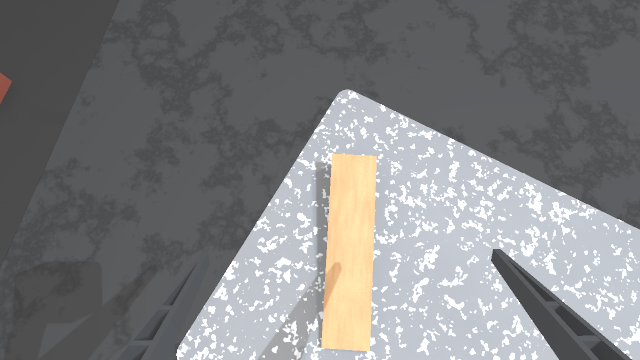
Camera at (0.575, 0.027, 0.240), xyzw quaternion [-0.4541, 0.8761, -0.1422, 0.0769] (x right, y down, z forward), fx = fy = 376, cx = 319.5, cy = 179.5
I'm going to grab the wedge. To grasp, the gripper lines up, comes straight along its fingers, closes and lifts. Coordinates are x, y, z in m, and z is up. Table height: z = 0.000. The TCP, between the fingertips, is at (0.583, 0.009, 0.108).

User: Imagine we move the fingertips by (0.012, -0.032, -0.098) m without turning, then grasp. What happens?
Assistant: It's held firmly, and lifts cleanly.

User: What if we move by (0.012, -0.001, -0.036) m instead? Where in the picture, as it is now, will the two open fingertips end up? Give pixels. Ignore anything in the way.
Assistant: (220, 245) and (440, 242)
